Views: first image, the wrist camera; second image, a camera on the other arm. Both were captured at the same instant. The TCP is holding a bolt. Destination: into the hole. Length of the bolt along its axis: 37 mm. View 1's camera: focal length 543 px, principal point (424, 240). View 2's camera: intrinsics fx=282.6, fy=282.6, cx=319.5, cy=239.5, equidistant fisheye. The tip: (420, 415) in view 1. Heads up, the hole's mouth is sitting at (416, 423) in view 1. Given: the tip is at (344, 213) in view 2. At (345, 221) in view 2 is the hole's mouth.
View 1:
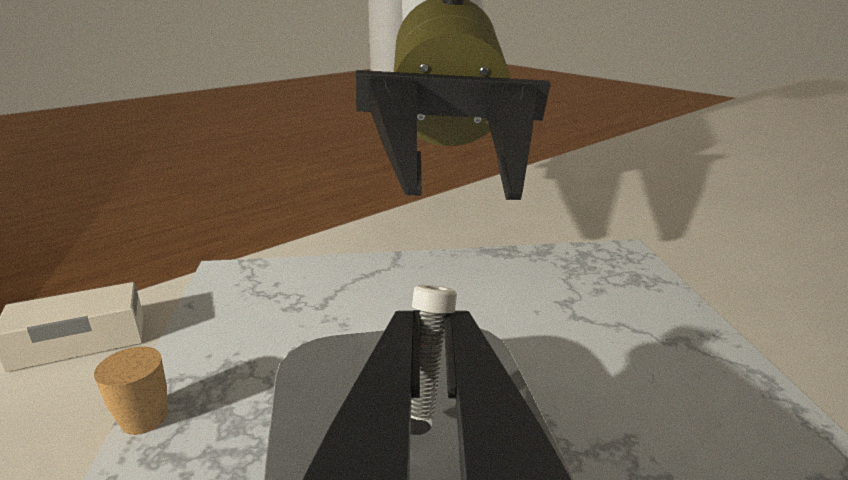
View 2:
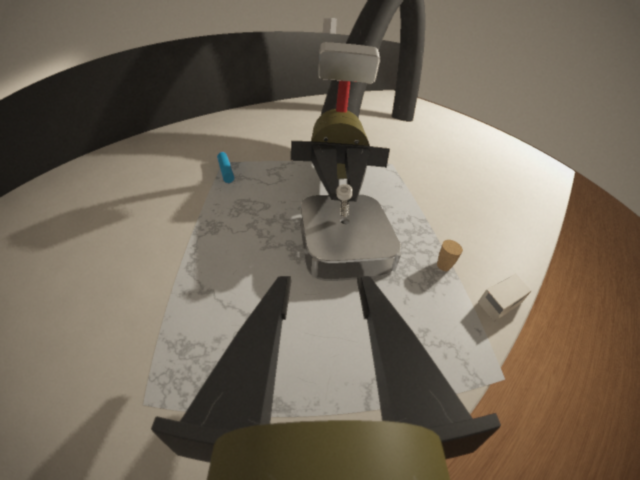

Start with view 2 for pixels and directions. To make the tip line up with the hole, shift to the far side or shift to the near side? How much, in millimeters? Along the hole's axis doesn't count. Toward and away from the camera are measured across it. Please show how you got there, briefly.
View 2: tip at (344, 213), hole at (345, 221)
View 1: tip at (420, 415), hole at (416, 423)
Let g be the gap along the axis, d the offset away from view 2's camera, and s the offset to the right in view 2
s ≈ -1.5 mm
In view 2 it looks 6.8 mm out along the axis: 0.8 g + 0.6 d = 6.8
In view 1 it looks 2.2 mm out along the axis: 0.71 g - 0.7 d + 0.1 s = 2.2
Solving: g = 6.3 mm, d = 3.0 mm
Answer: 3.0 mm to the near side

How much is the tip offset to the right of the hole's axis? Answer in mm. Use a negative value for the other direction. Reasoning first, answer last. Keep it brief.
Tip at (344, 213), hole at (345, 221)
Gap along the axis ≈ 6.3 mm
Pushed straight in, it lands at (343, 219)
Its miss has a component of 1.6 px left
Scale that way ≈ 1.09 px/mm
Offset = 1.6 / 1.09 = 1.5 mm
Answer: -1.5

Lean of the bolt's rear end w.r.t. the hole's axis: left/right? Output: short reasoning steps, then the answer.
Tip at (344, 213)
30 mm back along its center line: (344, 194)
If it were straight, that would be at (348, 185)
The difference has a component of 2.5 px left
At about 1.2 px/mm, that's 2.5 / 1.2 = 2.1 mm
Its rear end leans asin(2.1 / 30) = 4° that way, so its tip points right
Answer: left

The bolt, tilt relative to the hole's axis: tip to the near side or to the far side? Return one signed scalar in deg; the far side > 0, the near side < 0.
24

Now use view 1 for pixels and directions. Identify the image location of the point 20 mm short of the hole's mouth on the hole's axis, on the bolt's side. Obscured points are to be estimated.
(416, 370)

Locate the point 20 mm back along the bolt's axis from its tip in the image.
(428, 347)

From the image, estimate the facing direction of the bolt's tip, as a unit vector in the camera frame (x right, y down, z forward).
[-0.12, 0.99, 0.04]

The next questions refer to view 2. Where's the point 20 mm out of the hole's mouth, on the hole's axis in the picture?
(347, 203)

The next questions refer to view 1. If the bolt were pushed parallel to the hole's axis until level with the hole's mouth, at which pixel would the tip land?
(420, 431)
